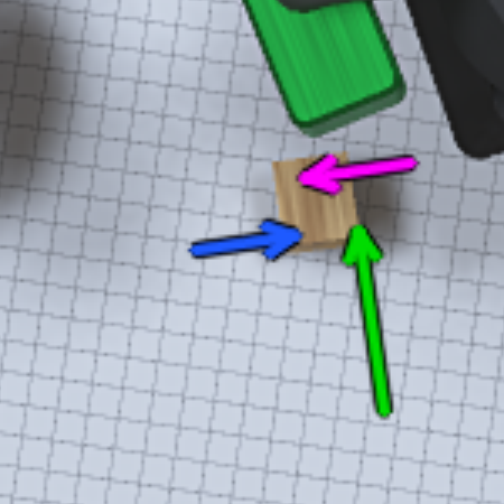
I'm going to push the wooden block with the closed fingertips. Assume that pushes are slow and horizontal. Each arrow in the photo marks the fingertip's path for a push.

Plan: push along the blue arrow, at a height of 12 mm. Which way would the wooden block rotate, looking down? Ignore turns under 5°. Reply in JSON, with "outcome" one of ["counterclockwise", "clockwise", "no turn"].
{"outcome": "counterclockwise"}
